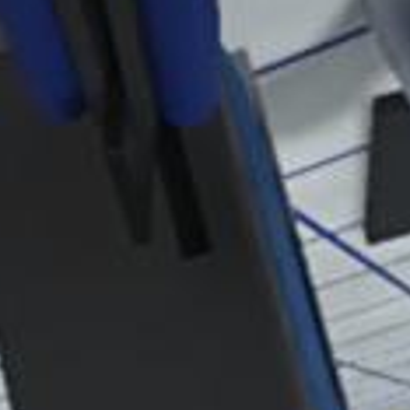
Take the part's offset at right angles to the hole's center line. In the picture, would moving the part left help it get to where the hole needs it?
No
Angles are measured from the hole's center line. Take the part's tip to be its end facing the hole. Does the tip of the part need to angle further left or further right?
Further right
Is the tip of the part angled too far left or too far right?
Too far left
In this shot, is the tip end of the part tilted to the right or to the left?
It's tilted to the left.
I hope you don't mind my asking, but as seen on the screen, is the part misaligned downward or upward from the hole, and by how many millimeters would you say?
Downward, 1.4 mm
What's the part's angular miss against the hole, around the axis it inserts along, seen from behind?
16 degrees clockwise
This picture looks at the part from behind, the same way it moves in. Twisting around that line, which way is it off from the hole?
Clockwise.
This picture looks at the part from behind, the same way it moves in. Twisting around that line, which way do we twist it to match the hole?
Counterclockwise.
